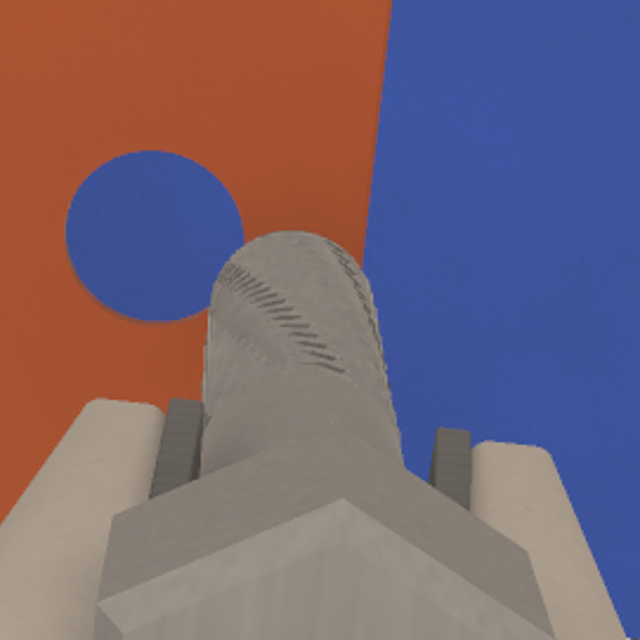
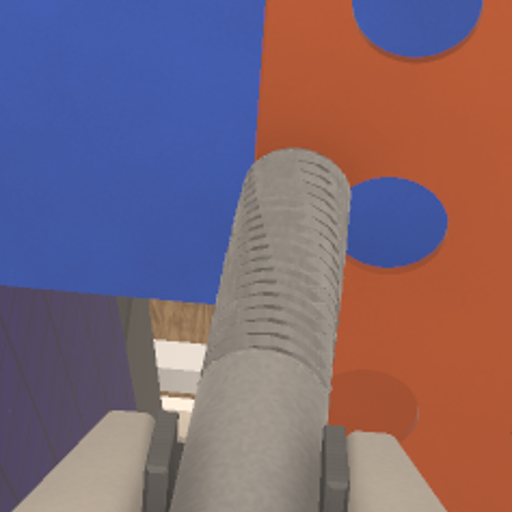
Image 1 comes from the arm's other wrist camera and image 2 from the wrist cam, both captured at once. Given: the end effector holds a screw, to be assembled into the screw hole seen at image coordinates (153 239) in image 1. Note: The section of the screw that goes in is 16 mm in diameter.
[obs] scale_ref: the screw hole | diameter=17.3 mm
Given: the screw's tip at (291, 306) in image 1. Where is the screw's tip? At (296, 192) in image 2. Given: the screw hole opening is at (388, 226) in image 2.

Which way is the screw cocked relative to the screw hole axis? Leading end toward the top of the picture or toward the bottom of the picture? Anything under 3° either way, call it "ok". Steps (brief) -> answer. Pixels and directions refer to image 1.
Leading end at (291, 306)
50 mm back along its center line: (301, 488)
If it were straight, that would be at (268, 480)
The difference has a component of 9.0 px toward the bottom of the picture
At about 12.8 px/mm, that's 9.0 / 12.8 = 0.7 mm
Its tail end leans asin(0.7 / 50) = 1° that way, so its leading end points toward the top of the picture
Answer: ok

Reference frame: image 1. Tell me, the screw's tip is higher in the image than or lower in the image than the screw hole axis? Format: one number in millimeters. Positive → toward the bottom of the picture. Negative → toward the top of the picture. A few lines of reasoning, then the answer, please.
Leading end at (291, 306), screw hole at (153, 239)
Gap along the axis ≈ 0.5 mm
Pushed straight in, it lands at (291, 305)
Its miss has a component of 65.4 px toward the bottom of the picture
Scale that way ≈ 10.08 px/mm
Offset = 65.4 / 10.08 = 6.5 mm
Answer: +6.5

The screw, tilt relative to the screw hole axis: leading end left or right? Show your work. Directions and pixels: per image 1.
Leading end at (291, 306)
50 mm back along its center line: (301, 488)
If it were straight, that would be at (268, 480)
The difference has a component of 32.3 px right
At about 13.65 px/mm, that's 32.3 / 13.65 = 2.4 mm
Its tail end leans asin(2.4 / 50) = 3° that way, so its leading end points left
Answer: Left

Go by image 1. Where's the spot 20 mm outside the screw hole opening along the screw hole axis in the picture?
(131, 291)

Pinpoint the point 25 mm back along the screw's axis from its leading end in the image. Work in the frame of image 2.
(279, 297)

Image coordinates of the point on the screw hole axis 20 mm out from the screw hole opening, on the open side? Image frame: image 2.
(390, 312)

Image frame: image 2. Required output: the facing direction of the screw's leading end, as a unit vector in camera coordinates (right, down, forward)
[0.14, -0.50, 0.86]

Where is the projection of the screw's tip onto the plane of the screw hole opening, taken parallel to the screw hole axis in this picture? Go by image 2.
(296, 190)
